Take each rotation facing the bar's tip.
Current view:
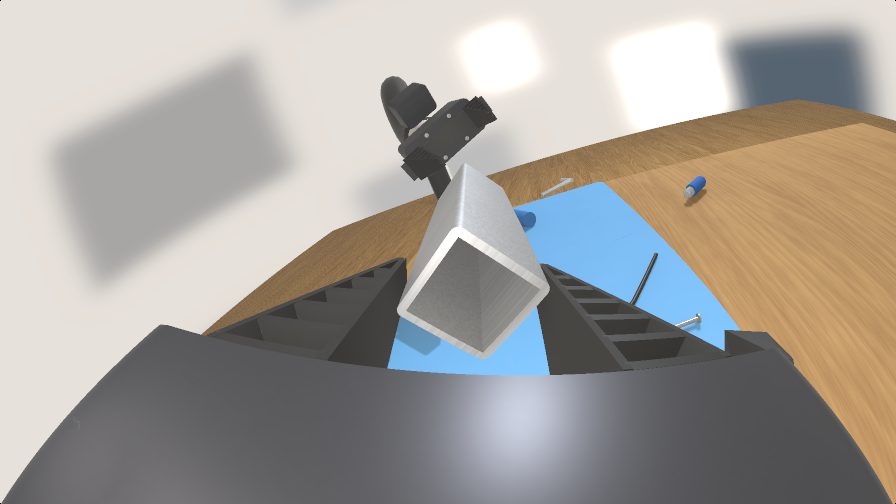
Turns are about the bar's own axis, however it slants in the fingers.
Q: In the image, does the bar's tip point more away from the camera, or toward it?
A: away

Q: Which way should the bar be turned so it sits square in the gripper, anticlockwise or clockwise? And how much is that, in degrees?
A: 32° clockwise
